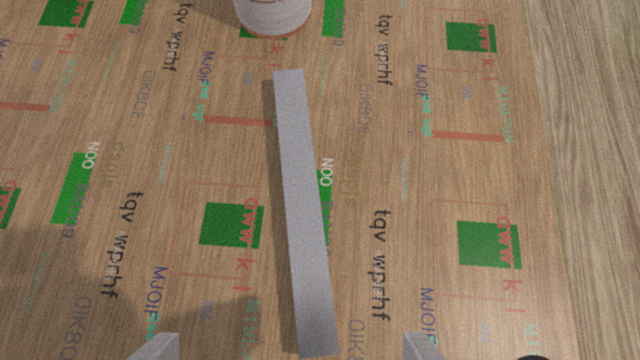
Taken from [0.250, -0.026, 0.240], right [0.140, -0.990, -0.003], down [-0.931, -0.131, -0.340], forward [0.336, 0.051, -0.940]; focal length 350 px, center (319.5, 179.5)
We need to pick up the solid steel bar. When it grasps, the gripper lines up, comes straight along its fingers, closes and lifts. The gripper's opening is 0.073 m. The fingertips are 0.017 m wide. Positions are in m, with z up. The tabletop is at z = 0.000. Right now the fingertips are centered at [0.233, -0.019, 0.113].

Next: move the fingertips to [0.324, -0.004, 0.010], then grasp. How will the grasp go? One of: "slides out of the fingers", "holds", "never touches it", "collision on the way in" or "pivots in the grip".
holds
